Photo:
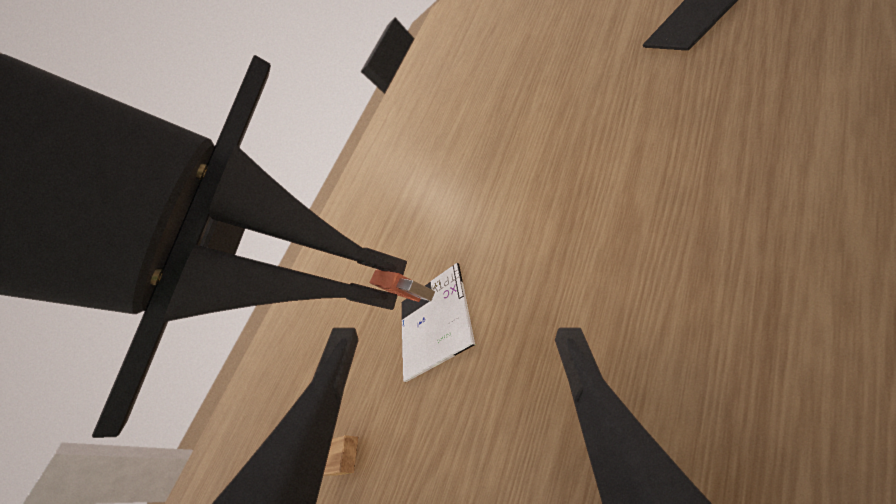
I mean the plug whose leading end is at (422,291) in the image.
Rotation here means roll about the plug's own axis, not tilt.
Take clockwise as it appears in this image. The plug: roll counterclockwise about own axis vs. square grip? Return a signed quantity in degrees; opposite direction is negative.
-9
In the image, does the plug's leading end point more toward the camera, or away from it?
Toward
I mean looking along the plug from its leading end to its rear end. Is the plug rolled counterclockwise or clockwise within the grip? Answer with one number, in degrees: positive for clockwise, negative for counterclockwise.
9
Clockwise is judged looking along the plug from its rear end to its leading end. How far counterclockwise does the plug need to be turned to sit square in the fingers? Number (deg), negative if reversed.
-9
